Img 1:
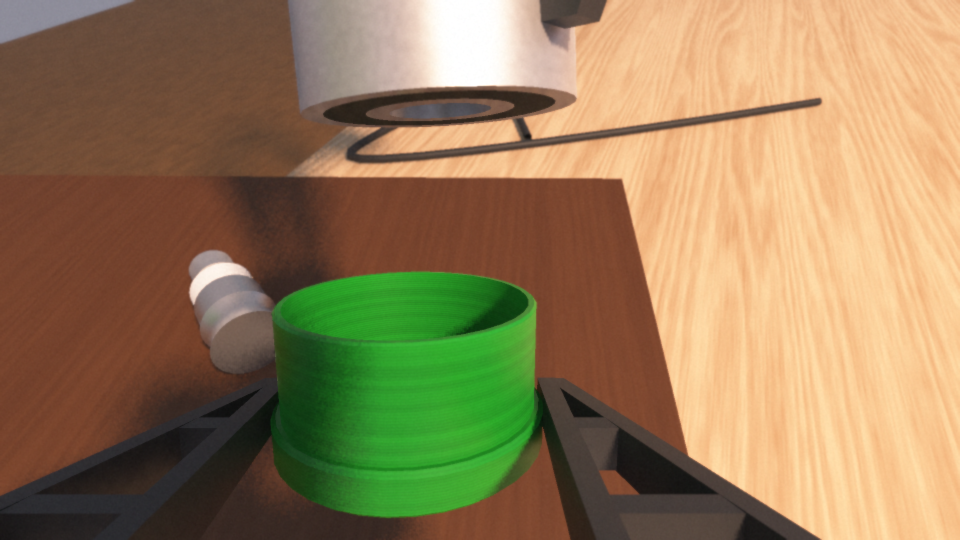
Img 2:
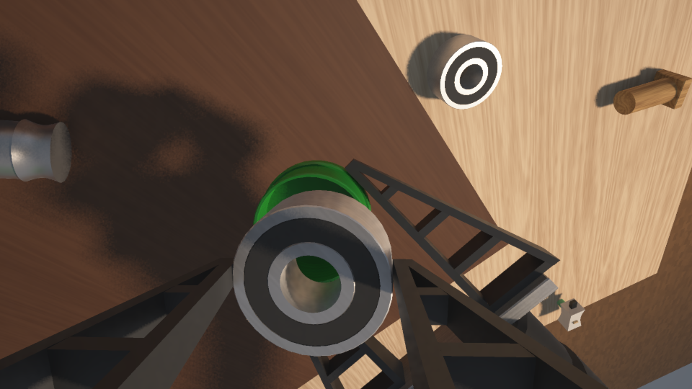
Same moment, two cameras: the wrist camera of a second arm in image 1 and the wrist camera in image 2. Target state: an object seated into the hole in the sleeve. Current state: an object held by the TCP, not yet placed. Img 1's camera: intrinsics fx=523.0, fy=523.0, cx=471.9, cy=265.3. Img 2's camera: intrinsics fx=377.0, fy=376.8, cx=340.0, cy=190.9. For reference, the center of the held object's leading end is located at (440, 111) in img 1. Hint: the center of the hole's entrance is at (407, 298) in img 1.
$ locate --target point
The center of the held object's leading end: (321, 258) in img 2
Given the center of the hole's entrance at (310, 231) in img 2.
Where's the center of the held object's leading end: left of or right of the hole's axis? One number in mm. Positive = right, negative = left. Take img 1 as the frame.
5.6
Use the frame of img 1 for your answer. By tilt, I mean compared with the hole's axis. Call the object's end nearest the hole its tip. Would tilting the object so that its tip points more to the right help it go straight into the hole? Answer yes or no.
no
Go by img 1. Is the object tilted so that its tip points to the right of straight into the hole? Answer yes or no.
yes
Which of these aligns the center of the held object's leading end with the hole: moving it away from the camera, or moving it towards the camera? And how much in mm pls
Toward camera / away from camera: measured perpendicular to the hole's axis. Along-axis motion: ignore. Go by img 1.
away, 3.9 mm
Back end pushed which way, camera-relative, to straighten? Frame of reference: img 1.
Toward the camera.
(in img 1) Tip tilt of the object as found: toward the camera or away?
As found, the tip is tilted 3.3° toward the camera.
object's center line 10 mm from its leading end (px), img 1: (435, 38)
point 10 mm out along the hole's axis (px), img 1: (406, 238)
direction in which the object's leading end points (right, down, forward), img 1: [0.06, 0.99, 0.16]
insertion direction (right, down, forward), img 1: [0.00, 0.98, 0.21]
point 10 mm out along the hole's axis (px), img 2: (307, 240)
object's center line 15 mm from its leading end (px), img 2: (311, 282)
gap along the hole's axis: 29.2 mm
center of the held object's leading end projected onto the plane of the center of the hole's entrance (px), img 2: (329, 226)
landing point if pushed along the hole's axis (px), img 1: (443, 304)
